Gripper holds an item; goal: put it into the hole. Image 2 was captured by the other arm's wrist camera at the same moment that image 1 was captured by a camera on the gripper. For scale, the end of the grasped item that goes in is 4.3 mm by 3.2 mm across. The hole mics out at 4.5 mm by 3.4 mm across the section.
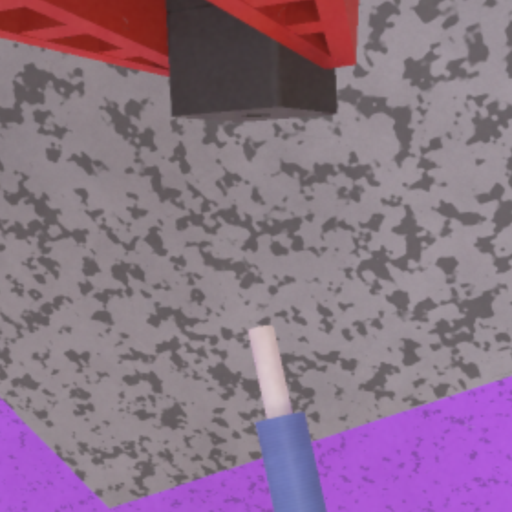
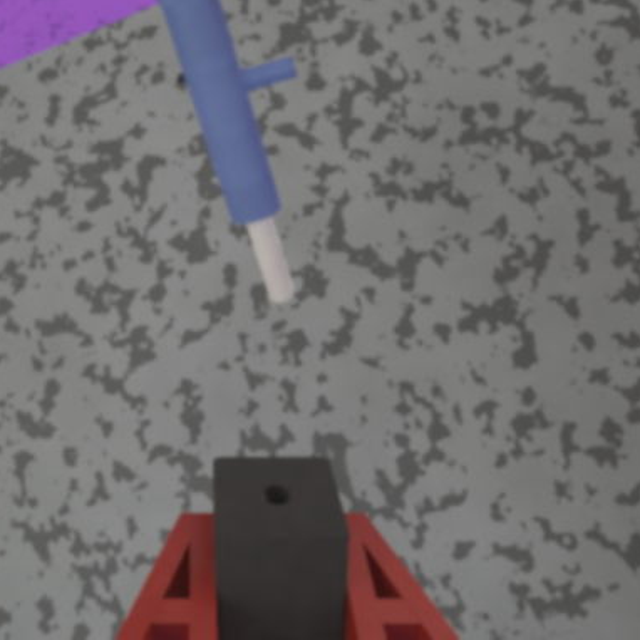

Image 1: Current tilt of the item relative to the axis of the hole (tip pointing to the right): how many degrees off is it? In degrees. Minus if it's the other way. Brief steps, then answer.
Tip at (260, 328)
20 mm back along its center line: (291, 470)
If it were straight, that would be at (266, 466)
The difference has a component of 24.2 px to the right
At about 7.13 px/mm, that's 24.2 / 7.13 = 3.4 mm
Its tail end leans asin(3.4 / 20) = 10° that way, so its tip points to the left
Final answer: -10
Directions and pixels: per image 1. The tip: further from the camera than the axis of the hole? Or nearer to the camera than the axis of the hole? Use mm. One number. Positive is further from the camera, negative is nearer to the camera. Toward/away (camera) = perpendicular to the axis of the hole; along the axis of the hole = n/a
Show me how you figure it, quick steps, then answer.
Image 1: tip at (260, 328), hole at (256, 115)
Image 2: tip at (282, 293), hole at (276, 494)
Let g be the gap along the axis, d the offset away from image 1's camera, and s the offset to the right in image 1
s ≈ -0.7 mm
In image 1 it looks 29.8 mm out along the axis: 1.0 g + 0.08 d = 29.8
In image 2 it looks 24.1 mm out along the axis: 0.83 g + 0.51 d + 0.22 s = 24.1
Solving: g = 29.9 mm, d = -1.1 mm
Final answer: -1.1
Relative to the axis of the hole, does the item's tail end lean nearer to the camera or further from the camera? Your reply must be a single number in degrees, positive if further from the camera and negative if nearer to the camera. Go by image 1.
-18
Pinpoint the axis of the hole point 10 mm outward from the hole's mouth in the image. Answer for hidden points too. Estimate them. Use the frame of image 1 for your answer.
(259, 186)
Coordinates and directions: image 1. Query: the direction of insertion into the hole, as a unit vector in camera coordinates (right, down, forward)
[-0.04, -1.00, -0.08]
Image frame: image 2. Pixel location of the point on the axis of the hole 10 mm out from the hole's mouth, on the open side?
(278, 428)
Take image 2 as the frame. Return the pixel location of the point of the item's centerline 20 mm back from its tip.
(239, 156)
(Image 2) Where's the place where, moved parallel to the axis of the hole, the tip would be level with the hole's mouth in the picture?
(277, 500)
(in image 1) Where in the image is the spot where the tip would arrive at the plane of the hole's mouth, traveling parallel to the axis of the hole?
(251, 114)
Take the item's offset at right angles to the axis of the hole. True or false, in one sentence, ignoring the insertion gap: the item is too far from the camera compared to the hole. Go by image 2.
False, it is not too far from the camera.
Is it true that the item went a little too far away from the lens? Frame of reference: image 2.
No
